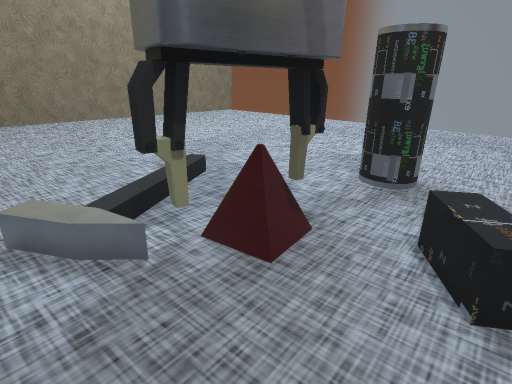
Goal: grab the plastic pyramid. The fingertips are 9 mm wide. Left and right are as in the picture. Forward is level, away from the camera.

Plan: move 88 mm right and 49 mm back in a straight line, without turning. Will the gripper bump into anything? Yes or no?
No
